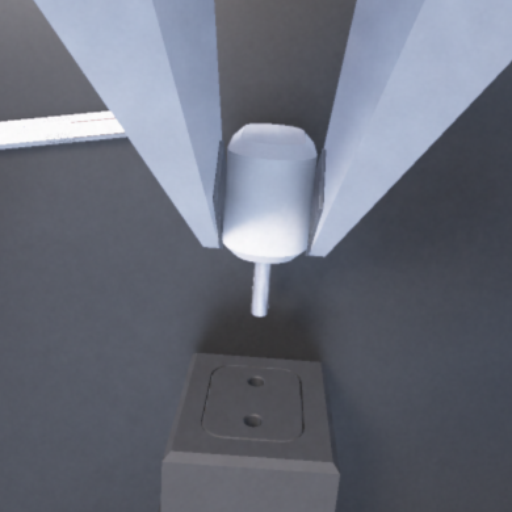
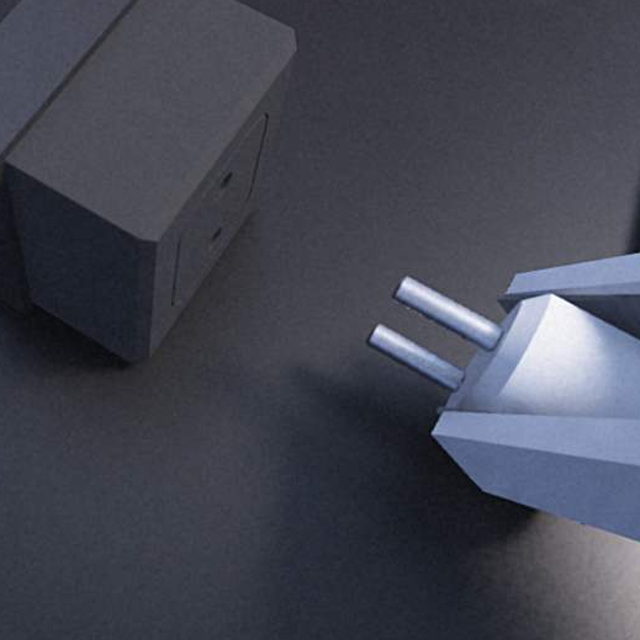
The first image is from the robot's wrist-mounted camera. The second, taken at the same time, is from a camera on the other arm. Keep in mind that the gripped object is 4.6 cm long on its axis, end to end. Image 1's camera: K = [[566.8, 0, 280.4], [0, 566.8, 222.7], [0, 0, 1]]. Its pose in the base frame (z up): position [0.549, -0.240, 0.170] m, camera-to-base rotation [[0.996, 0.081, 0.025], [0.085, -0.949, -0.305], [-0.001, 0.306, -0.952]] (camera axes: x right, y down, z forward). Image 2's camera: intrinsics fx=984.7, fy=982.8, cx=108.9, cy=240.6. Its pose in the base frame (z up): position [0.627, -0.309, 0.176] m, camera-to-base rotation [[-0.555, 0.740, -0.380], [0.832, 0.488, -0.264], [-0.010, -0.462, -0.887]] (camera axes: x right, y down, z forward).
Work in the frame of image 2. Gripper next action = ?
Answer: Move the gripped object 2 mm toward the viewer. Then push it straight in.

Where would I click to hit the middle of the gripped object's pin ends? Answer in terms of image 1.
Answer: [260, 298]

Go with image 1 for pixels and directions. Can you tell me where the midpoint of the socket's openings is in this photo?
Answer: [254, 399]

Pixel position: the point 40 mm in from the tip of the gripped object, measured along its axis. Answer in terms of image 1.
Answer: [271, 157]

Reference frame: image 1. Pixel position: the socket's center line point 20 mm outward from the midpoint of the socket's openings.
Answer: [259, 339]

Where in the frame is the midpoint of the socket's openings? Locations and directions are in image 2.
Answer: [218, 215]

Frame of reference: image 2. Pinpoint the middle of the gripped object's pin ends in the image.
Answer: [383, 310]

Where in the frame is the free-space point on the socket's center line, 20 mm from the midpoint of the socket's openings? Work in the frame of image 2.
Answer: [321, 273]

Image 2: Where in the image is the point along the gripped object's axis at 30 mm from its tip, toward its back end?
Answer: [555, 406]

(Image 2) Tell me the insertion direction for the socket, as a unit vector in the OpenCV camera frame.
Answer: [-0.83, -0.49, 0.26]

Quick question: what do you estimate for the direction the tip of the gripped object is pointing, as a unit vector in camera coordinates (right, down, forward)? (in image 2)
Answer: [-0.83, -0.48, 0.27]

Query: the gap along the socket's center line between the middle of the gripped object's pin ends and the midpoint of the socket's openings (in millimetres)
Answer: 32 mm

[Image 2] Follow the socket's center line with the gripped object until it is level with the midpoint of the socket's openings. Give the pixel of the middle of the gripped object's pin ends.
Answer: [219, 219]

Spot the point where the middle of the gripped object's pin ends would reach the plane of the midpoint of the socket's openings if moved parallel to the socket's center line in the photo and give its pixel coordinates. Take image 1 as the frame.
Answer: [252, 394]

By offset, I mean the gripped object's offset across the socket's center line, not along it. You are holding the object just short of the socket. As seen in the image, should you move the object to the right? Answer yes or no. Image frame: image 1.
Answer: Yes

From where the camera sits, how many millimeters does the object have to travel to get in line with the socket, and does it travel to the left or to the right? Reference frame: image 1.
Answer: 1 mm, to the right
